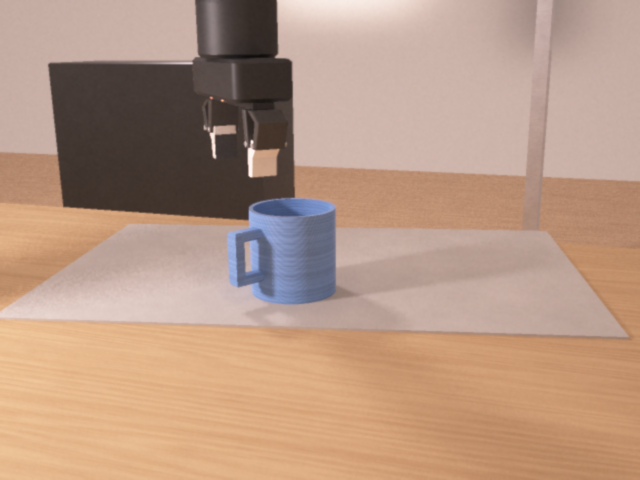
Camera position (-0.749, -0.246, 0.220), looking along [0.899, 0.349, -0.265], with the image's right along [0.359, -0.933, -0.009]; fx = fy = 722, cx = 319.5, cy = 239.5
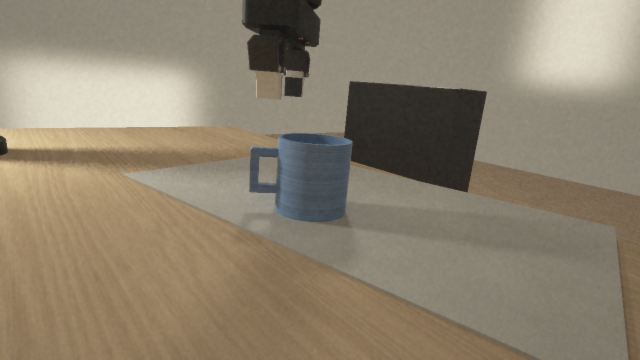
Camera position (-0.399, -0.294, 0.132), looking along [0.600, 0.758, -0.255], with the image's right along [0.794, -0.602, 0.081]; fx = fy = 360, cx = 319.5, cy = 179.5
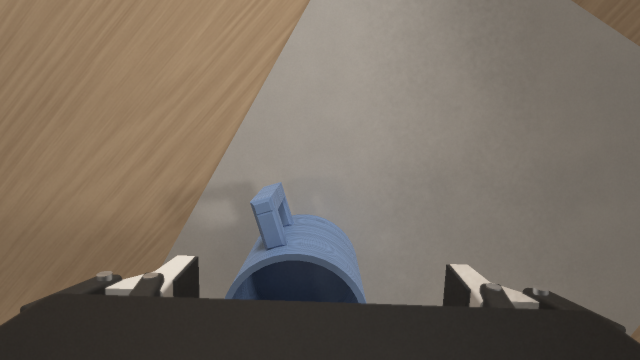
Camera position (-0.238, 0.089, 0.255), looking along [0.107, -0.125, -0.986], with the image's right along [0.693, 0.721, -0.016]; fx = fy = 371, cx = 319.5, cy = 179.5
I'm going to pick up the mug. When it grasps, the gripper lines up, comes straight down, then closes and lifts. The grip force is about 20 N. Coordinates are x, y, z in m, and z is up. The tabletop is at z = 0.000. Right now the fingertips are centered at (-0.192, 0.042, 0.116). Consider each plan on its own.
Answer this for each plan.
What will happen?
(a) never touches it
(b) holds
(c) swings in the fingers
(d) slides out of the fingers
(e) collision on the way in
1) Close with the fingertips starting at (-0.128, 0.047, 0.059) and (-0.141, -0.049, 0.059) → d
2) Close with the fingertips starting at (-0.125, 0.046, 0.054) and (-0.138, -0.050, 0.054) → d
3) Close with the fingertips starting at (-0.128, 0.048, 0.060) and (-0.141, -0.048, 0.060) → d
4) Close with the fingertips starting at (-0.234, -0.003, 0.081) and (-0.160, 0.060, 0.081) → a
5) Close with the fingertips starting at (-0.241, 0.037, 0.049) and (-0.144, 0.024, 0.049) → e
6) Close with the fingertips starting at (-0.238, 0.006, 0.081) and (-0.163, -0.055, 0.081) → a
